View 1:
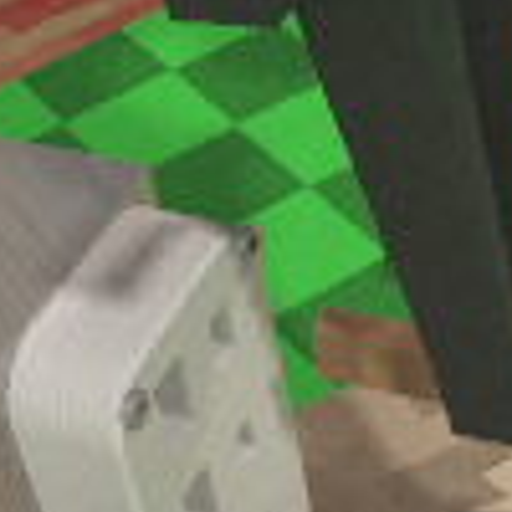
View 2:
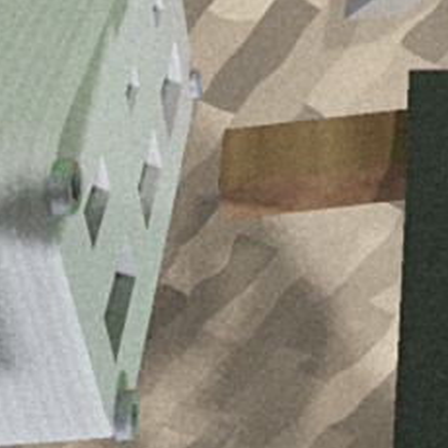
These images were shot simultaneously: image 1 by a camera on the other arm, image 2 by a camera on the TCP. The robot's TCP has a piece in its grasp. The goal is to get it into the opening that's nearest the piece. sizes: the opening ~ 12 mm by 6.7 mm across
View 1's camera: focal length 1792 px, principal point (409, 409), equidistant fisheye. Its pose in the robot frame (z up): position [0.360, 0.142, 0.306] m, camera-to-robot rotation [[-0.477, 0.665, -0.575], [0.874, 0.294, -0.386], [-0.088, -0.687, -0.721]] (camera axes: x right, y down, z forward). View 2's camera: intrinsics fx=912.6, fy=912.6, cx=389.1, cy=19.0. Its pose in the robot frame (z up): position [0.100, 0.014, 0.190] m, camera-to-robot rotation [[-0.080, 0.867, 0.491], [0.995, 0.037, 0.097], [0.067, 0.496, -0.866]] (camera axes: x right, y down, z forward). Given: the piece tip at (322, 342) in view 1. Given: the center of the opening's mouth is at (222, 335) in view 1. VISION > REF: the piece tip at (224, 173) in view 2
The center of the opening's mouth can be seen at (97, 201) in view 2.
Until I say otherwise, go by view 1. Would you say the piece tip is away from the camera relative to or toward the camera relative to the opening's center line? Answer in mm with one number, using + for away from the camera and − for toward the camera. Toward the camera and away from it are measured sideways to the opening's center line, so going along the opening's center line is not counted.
+2

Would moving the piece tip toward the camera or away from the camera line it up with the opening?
toward

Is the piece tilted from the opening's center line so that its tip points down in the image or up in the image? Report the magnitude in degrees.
down, 1°

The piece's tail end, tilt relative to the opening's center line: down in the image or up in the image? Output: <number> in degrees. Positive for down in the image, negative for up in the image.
-1

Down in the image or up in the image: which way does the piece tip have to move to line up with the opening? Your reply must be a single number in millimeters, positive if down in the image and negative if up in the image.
+3

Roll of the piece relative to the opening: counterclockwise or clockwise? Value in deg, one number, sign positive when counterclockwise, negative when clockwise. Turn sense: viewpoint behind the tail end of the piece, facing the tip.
+1

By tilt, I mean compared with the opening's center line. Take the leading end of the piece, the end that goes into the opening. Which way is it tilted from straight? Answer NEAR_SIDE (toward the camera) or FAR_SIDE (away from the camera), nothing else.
NEAR_SIDE

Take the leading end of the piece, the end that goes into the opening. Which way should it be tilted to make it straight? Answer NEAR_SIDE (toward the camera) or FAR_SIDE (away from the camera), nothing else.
FAR_SIDE
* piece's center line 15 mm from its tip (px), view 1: (403, 358)
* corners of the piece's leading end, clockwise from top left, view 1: (325, 306), (332, 352), (319, 378), (311, 331)
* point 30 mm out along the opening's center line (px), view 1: (378, 372)
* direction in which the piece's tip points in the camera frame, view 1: [-0.94, -0.20, 0.28]
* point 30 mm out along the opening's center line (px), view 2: (315, 187)
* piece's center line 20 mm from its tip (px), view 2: (370, 157)
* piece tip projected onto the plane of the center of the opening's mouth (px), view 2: (92, 182)
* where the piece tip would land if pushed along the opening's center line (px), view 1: (231, 321)
